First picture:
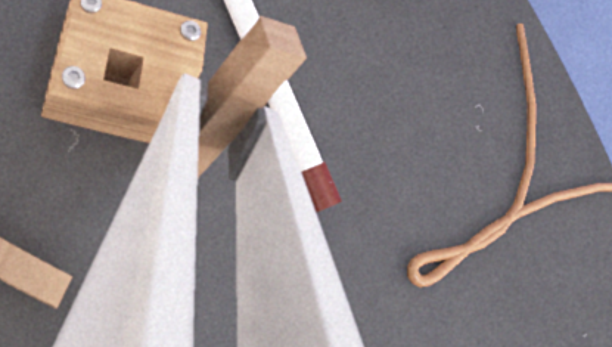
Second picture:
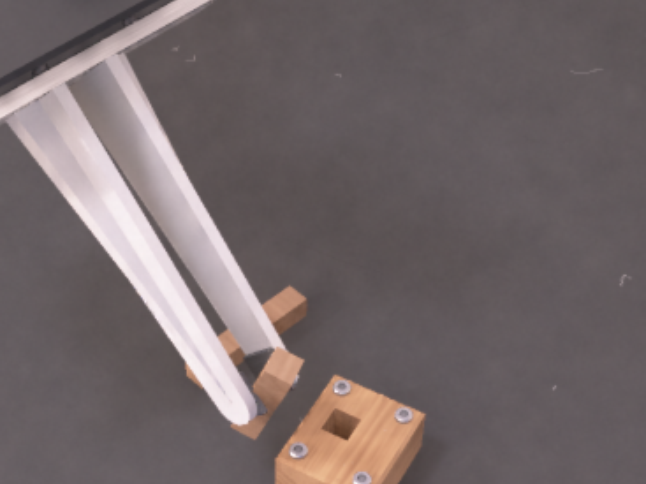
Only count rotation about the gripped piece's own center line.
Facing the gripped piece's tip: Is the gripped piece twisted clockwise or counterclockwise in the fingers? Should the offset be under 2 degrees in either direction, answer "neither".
clockwise

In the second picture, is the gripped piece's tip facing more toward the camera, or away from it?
away

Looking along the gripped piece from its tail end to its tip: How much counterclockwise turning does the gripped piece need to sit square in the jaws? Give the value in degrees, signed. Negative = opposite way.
-21

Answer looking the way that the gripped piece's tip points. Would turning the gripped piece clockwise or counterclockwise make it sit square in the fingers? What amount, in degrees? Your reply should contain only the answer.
clockwise, 21 degrees
